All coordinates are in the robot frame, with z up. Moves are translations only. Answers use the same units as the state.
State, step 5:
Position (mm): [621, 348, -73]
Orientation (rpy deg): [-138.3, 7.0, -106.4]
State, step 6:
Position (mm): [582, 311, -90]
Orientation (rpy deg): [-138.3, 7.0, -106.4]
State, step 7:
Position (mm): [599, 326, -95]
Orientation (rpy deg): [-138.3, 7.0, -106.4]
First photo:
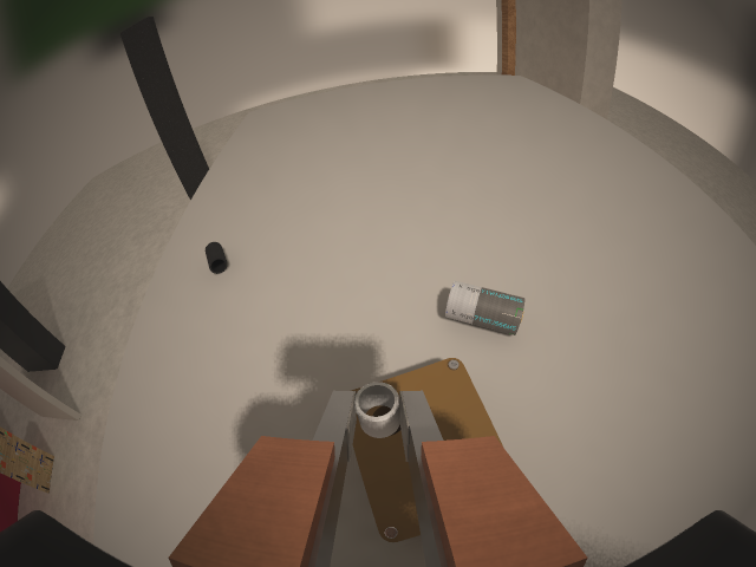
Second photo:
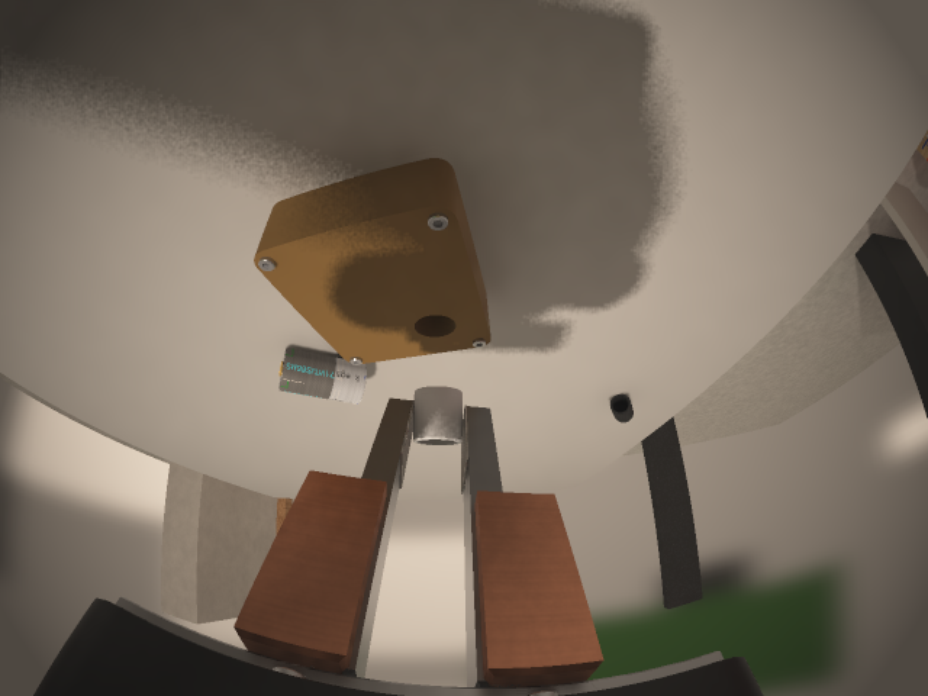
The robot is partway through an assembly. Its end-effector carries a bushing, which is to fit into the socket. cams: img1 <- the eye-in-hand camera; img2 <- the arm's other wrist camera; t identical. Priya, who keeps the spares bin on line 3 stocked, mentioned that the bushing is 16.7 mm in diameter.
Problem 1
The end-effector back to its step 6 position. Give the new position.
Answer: [582, 311, -90]
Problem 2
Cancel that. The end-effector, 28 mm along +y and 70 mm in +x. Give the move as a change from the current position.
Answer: [70, 28, 0]
